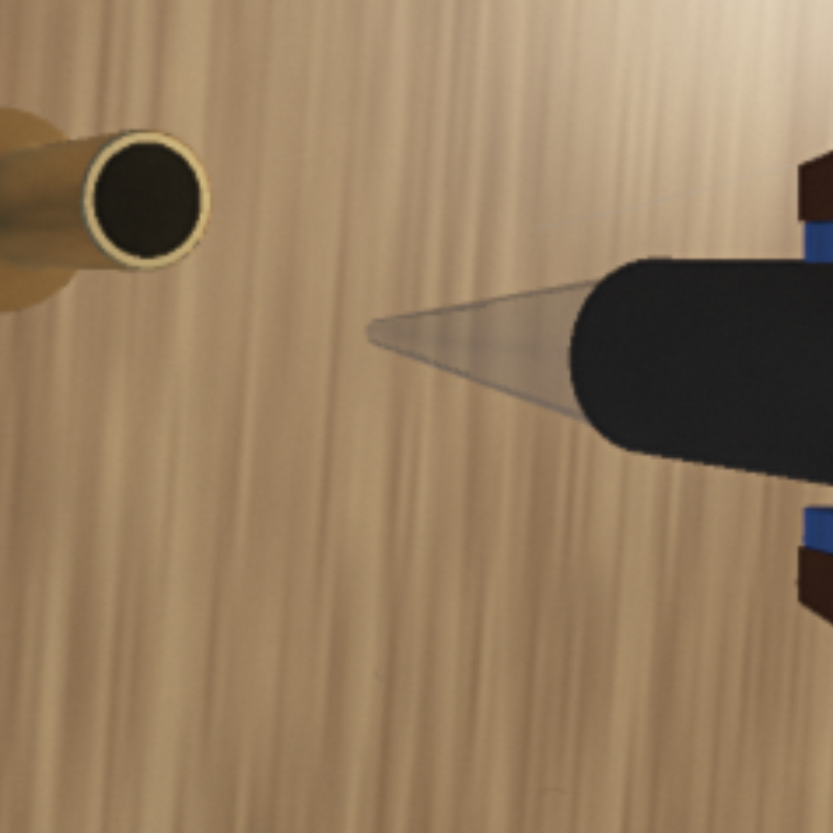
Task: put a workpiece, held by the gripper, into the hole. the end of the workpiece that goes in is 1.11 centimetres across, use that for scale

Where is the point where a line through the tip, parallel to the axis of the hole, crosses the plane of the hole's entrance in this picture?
(207, 317)

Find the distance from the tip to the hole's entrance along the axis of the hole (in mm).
35.1 mm

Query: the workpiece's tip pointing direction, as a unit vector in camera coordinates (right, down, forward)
[-0.35, -0.03, 0.94]

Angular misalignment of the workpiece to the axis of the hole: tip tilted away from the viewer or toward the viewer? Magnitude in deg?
0°

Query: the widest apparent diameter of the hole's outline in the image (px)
117 px

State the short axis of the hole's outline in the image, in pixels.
108 px

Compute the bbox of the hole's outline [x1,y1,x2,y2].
[92, 141, 201, 258]

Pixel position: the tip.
(377, 332)

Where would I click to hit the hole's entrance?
(148, 200)

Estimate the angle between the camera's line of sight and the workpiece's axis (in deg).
29°

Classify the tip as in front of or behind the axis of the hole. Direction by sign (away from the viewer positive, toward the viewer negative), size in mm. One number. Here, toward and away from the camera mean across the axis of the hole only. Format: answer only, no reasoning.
6.7

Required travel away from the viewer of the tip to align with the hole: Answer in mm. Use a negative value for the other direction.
-6.7

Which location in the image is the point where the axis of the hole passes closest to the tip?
(307, 189)

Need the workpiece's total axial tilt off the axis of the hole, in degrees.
0°
